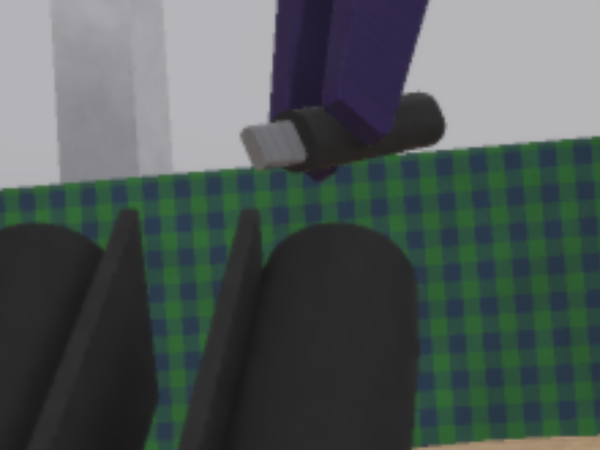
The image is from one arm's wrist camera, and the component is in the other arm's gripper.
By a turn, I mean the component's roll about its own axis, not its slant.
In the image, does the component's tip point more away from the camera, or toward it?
Toward
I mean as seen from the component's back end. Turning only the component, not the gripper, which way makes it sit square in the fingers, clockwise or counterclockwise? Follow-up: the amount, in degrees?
Clockwise, 6.1 degrees
